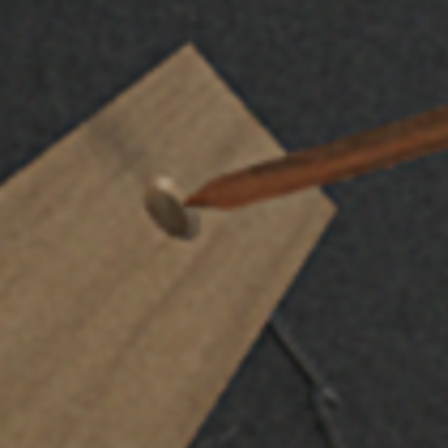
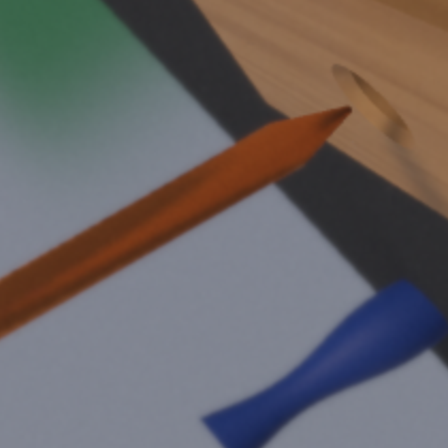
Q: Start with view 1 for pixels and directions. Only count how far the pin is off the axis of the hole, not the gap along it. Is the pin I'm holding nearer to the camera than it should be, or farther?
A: It's farther than it should be.
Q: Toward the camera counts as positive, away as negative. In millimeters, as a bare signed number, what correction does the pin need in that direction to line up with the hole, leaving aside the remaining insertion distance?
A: 0.7
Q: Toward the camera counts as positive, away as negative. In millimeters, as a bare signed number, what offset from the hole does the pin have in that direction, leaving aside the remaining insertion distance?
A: -0.7
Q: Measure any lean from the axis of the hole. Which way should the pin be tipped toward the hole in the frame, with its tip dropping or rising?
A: dropping
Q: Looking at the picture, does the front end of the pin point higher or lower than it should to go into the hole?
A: higher
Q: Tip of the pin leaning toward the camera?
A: No
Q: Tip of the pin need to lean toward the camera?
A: Yes
